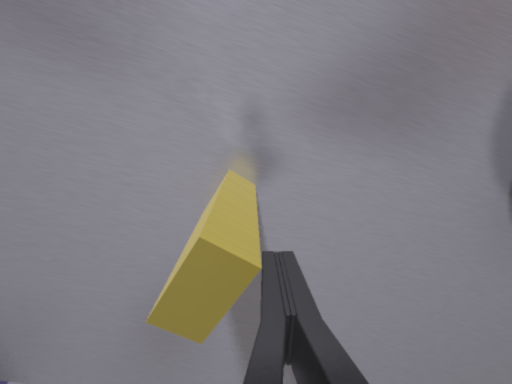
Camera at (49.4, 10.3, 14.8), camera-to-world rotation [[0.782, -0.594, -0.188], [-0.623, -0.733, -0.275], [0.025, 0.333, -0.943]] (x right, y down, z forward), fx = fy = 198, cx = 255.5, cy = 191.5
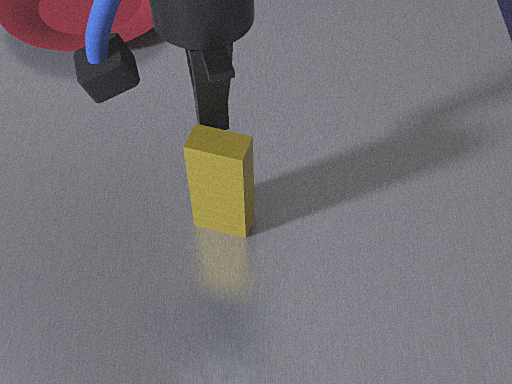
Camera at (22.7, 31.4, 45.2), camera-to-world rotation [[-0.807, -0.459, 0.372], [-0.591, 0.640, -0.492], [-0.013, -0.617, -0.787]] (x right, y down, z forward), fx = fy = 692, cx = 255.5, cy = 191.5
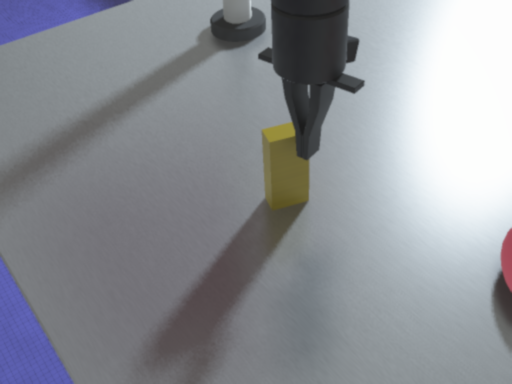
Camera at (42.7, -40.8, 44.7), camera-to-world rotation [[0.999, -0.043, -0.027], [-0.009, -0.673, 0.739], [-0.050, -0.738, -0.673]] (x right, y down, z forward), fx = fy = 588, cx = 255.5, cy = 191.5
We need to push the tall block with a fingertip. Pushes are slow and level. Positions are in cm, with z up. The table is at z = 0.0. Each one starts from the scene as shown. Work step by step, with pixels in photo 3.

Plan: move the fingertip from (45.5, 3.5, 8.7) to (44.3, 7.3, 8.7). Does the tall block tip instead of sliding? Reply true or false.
Center of mass: (286, 166)
Path: (299, 156) to (284, 134)
The push is 8.7 cm up, and the edge of the base is 1.2 cm past the center of mass.
Tipping takes table friction over about 0.1, and most tables have more.
Answer: true

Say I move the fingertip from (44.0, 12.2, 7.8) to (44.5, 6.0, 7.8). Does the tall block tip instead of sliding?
Center of mass: (286, 166)
Path: (280, 113) to (287, 148)
The push is 7.8 cm up, and the edge of the base is 1.3 cm past the center of mass.
Tipping takes table friction over about 0.2, and most tables have more.
Answer: Yes
